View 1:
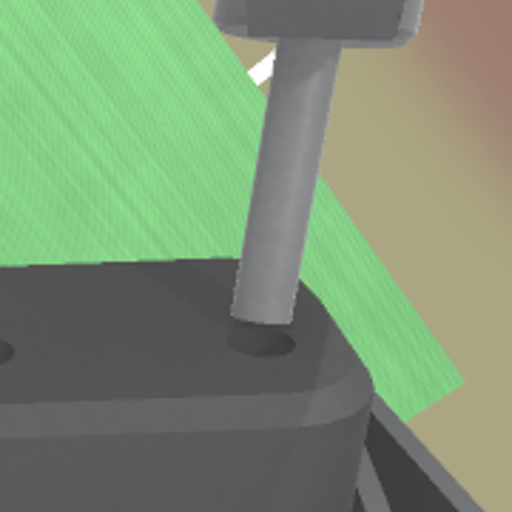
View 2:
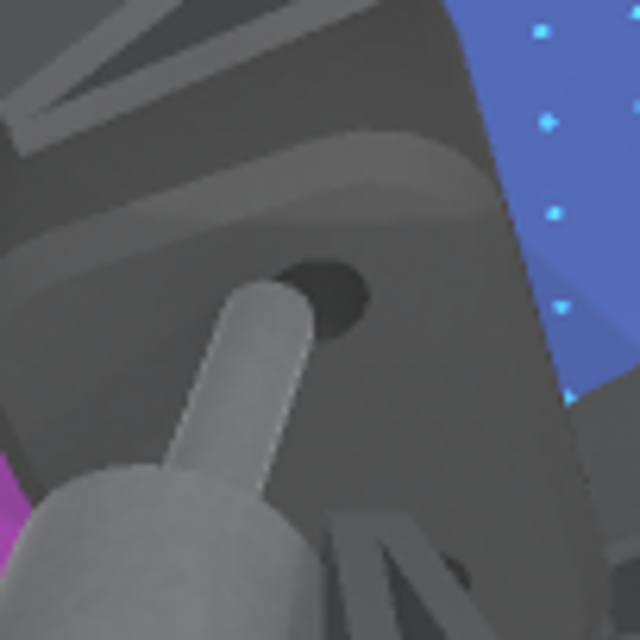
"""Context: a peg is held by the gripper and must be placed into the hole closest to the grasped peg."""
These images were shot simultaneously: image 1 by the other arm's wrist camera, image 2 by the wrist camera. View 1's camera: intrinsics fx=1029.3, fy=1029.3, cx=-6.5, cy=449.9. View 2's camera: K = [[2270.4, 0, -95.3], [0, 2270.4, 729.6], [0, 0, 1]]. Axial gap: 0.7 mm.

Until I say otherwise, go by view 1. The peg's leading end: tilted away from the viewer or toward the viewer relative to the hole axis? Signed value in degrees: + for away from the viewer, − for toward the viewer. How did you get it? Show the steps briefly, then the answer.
If it were straight, the peg would be seen about 65° from end-on
It's seen about 81° from end-on
Its back end leans 81 - 65 = 16° away from the viewer, so its leading end points toward the viewer
Final answer: -16
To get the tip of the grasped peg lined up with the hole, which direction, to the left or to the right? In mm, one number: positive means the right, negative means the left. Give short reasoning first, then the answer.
Leading end at [260, 318], hole at [260, 341]
Gap along the axis ≈ 0.7 mm
Pushed straight in, it lands at [259, 328]
Its miss has a component of 2.8 px to the left
Scale that way ≈ 14.97 px/mm
Offset = 2.8 / 14.97 = 0.2 mm
Final answer: +0.2
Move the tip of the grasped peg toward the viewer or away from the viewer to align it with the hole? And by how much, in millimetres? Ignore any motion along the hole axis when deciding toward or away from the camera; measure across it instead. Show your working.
View 1: leading end at [260, 318], hole at [260, 341]
View 2: leading end at [268, 319], hole at [316, 301]
Let g be the gap along the axis, d the offset away from view 1's camera, and s the offset to the right in view 1
s ≈ -0.2 mm
In view 1 it looks 1.6 mm out along the axis: 0.9 g + 0.44 d = 1.6
In view 2 it looks -2.2 mm across the axis (right is positive): -0.99 d + 0.12 s = -2.2
Solving: g = 0.7 mm, d = 2.2 mm
Final answer: 2.2 mm toward
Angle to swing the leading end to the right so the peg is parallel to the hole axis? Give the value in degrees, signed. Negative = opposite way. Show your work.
Leading end at [260, 318]
10 mm back along its center line: [286, 169]
If it were straight, that would be at [276, 176]
The difference has a component of 9.5 px to the right
At about 15.84 px/mm, that's 9.5 / 15.84 = 0.6 mm
Its back end leans asin(0.6 / 10) = 3° that way, so its leading end points to the left
Final answer: +3
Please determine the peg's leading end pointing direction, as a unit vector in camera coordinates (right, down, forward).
[-0.10, 0.95, 0.30]
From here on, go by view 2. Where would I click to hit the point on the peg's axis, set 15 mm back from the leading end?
[192, 534]
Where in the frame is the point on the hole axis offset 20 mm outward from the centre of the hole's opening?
[368, 621]
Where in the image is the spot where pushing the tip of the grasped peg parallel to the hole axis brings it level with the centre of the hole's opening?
[267, 309]
